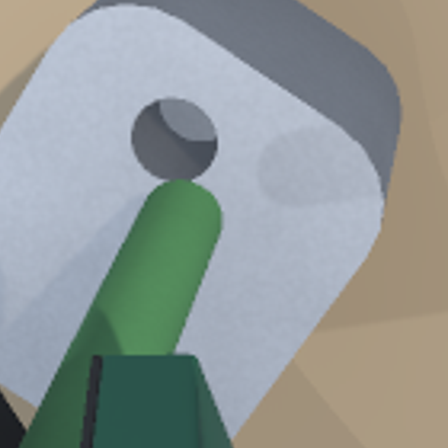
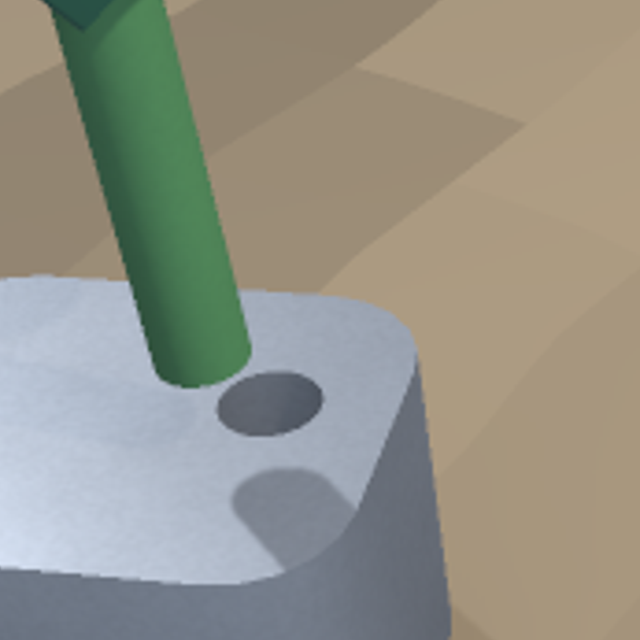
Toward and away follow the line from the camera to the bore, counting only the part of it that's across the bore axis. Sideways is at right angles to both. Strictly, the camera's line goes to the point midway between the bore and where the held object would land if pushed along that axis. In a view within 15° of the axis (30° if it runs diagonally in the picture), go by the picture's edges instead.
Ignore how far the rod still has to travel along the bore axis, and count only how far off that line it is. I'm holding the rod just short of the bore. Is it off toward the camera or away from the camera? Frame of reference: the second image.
It's off toward the camera.
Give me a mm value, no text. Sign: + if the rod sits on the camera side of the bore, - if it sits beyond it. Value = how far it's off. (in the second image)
3.0
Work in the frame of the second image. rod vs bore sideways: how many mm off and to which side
4.4 mm, left
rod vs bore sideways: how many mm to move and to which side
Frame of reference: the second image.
4.4 mm, right
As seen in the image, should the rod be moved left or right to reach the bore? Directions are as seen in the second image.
Right
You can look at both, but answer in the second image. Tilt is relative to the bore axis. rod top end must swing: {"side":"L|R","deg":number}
{"side":"R","deg":3}
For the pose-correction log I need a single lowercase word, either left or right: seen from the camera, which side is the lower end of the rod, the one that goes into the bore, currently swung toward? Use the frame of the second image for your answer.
right
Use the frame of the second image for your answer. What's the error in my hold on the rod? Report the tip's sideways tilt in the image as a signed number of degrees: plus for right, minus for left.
3°
